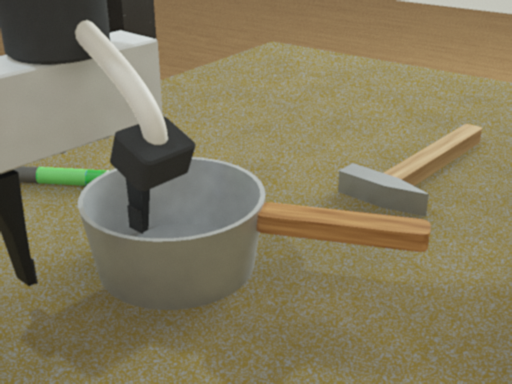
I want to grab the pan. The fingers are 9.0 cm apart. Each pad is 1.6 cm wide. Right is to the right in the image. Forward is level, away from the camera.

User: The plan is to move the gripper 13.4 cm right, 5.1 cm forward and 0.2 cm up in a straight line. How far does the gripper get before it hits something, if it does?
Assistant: About 4.5 cm
